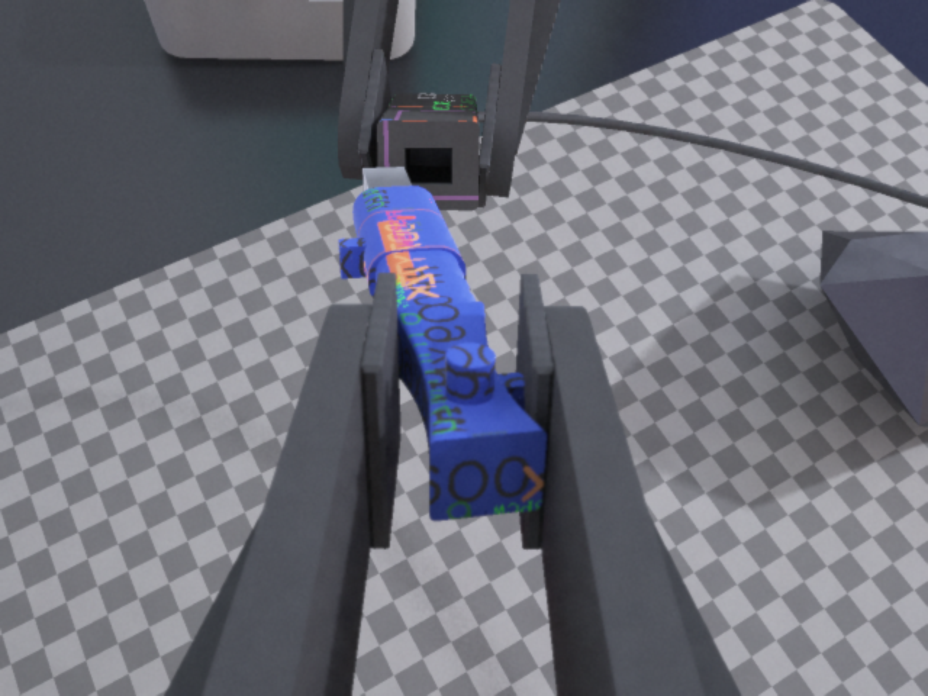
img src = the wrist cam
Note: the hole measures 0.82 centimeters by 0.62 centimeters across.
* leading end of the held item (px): [383, 181]
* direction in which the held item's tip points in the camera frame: [-0.20, -0.47, 0.86]

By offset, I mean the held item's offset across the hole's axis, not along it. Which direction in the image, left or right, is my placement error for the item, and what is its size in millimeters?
Left, 7.9 mm

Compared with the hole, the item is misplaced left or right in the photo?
Left
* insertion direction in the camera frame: [-0.01, -0.38, 0.92]
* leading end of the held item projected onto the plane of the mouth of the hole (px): [384, 178]
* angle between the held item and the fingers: 11°
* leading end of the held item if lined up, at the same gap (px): [428, 169]
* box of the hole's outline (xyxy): [405, 148, 451, 183]

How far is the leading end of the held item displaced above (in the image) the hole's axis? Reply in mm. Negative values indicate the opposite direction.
-2.1

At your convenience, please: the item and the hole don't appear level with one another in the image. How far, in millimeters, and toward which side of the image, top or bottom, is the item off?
Toward the bottom, 2.1 mm

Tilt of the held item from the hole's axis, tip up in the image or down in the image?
up

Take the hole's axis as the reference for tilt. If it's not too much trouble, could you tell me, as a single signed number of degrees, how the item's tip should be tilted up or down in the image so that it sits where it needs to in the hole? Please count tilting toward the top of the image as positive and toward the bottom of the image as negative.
-6°

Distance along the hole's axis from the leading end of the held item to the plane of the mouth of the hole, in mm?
Hard to tell from nearly end-on: probably 0 to 5 mm. A look from the side would help.
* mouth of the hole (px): [428, 166]
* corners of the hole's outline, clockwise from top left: [405, 148], [451, 149], [451, 183], [405, 183]
